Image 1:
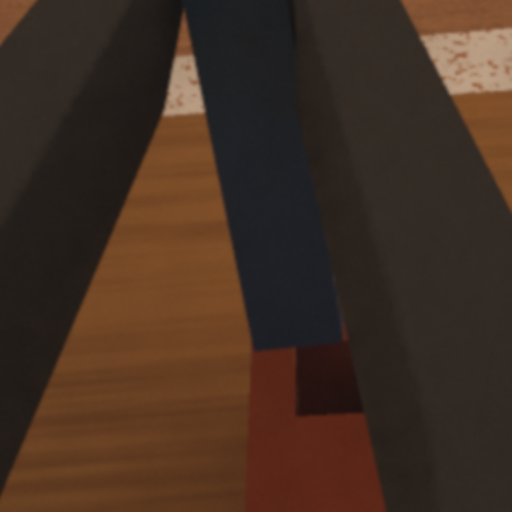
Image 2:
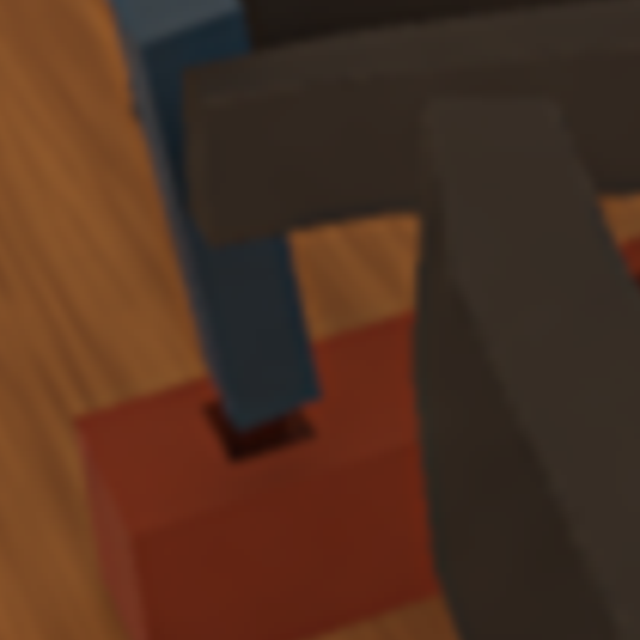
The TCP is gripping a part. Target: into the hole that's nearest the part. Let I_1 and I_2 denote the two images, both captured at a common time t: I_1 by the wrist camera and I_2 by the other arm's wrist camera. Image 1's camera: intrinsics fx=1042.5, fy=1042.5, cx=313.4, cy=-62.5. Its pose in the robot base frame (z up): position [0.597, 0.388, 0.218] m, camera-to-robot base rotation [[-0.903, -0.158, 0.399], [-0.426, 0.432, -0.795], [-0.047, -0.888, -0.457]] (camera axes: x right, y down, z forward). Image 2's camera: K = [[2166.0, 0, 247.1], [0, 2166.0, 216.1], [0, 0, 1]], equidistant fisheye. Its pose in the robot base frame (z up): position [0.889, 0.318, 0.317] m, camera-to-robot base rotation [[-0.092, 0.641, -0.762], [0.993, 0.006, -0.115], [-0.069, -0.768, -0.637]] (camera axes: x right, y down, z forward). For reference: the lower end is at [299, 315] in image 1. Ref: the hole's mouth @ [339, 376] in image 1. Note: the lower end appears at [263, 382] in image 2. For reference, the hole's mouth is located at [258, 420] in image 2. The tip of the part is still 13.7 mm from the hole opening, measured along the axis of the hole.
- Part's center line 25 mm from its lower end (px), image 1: [275, 181]
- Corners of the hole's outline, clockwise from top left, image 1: [294, 343], [379, 338], [386, 411], [295, 416]
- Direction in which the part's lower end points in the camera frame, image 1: [0.14, 0.93, 0.34]
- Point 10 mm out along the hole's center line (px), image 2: [254, 375]
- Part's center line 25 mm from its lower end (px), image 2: [238, 275]
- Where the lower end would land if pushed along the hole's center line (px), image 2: [269, 445]
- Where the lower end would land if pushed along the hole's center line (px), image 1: [304, 376]
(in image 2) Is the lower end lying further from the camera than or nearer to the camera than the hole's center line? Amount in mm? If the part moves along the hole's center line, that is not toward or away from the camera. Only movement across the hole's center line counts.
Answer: 6 mm nearer
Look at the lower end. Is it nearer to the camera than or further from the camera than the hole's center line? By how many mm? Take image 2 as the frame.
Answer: 6 mm nearer
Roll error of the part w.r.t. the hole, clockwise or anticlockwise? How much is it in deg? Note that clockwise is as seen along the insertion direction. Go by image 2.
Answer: 1° clockwise
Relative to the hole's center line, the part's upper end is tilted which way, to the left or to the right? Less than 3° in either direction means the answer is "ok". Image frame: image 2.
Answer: Left
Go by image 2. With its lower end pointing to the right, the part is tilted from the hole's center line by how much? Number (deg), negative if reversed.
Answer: +5
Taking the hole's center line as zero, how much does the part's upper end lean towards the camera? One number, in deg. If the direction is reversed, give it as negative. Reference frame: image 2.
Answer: +7
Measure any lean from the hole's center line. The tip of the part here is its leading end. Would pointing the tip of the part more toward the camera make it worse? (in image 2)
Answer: No
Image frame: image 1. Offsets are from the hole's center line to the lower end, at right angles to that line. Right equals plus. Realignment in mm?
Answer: 6 mm
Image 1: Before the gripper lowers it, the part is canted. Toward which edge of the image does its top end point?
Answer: Left
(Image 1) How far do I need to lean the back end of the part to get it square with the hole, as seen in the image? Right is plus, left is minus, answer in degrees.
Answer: 5°
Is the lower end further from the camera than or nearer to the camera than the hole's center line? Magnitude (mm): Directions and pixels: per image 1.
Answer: 1 mm further
